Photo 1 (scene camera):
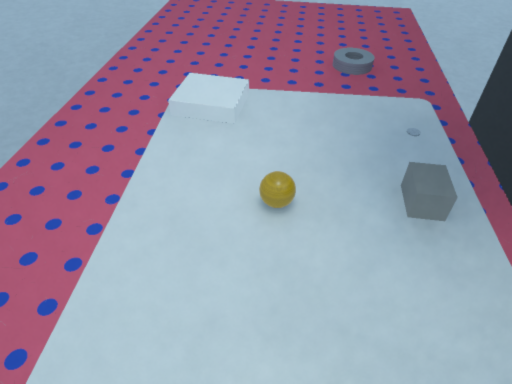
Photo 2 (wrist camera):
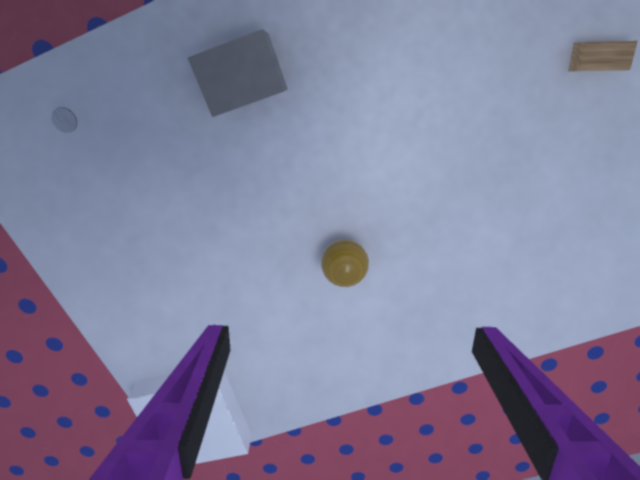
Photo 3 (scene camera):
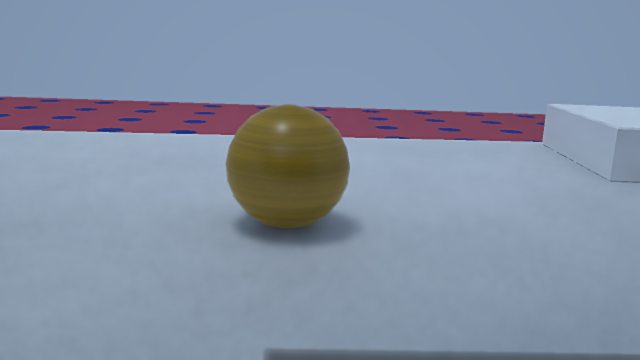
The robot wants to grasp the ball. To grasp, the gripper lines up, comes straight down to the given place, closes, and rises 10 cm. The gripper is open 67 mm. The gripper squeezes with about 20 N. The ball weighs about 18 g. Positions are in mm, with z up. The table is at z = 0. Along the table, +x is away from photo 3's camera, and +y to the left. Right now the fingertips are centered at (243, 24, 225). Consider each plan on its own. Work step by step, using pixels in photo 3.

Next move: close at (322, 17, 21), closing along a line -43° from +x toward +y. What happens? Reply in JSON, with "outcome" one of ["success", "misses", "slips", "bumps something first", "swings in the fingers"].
Open fingertips: (193, 175) and (347, 148)
Their height above the table: 21 mm
Way in: clear.
The fingers overlap it by 18 mm from their tips.
Width at the pads: 38 mm
Once gripped, the pads press on it about 10° from head-on.
Weight: about 18 g
Center of mass: (288, 166), 4 mm horizontally from the middle of where it's gripped
The pads can hold that.
Answer: {"outcome": "success"}

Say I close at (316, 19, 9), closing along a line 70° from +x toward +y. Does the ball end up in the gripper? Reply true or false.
Open fingertips: (180, 188) and (375, 215)
Their height above the table: 9 mm
Way in: clear.
The fingers overlap it by 30 mm from their tips.
Width at the pads: 38 mm
Once gripped, the pads press on it head-on.
Weight: about 18 g
Center of mass: (288, 166), 5 mm horizontally from the middle of where it's gripped
The pads can hold that.
Answer: true

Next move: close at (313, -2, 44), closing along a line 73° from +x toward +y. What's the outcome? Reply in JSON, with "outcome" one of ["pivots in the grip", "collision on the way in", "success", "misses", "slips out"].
Open fingertips: (238, 86) and (456, 101)
Their height above the table: 44 mm
Way in: clear.
Between the pads: nothing. They close 5 mm short of it.
Answer: {"outcome": "misses"}

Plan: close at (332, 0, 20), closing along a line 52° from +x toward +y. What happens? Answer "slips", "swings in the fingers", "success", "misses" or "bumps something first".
Open fingertips: (259, 143) and (419, 174)
Their height above the table: 20 mm
Way in: clear.
The fingers overlap it by 12 mm from their tips.
They meet a corner or a slope.
That's too steep for friction to hold.
Answer: slips
